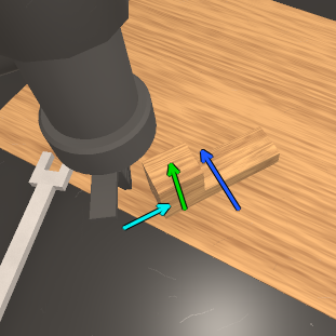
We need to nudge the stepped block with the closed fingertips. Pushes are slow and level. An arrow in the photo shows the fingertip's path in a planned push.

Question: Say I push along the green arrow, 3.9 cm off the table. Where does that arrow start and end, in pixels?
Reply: From (184, 208) to (171, 165)

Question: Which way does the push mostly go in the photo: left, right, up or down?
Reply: up

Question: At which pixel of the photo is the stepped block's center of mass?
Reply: (200, 172)

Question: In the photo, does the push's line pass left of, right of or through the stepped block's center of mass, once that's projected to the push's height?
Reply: Left of it

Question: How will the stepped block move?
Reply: It slides, and turns clockwise by about 25° (seen from above).
